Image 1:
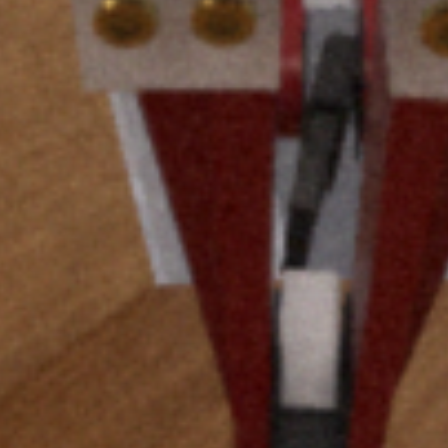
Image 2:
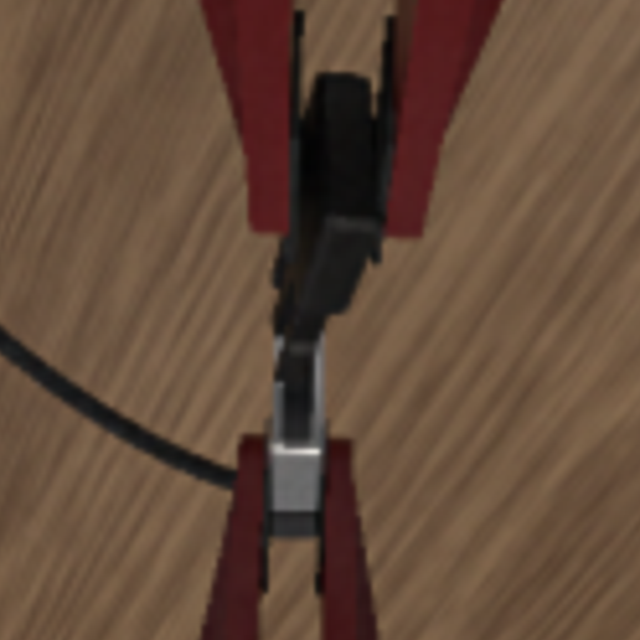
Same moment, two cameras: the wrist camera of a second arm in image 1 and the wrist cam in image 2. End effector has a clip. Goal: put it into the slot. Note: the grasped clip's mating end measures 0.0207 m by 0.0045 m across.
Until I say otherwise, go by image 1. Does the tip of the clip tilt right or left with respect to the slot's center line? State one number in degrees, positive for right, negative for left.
-9
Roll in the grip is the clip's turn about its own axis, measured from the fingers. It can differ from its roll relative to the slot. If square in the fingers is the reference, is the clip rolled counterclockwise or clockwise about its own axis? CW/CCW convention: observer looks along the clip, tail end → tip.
counterclockwise
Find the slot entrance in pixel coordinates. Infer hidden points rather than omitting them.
(307, 318)
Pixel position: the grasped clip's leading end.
(296, 243)
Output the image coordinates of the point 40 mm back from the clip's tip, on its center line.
(333, 98)
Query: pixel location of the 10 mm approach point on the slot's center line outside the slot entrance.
(308, 272)
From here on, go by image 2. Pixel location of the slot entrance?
(298, 381)
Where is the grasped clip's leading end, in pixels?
(286, 328)
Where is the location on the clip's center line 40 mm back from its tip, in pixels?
(339, 173)
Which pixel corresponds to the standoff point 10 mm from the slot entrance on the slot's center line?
(299, 351)
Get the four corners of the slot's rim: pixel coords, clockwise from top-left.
(285, 324), (316, 325), (312, 441), (280, 440)
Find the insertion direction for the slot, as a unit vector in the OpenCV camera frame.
[-0.02, 0.31, 0.95]
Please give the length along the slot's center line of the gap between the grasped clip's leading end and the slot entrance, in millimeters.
16.7 mm
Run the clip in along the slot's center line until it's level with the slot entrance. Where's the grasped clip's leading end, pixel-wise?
(285, 380)
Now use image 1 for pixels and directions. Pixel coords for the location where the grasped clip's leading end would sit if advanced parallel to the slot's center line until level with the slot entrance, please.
(294, 318)
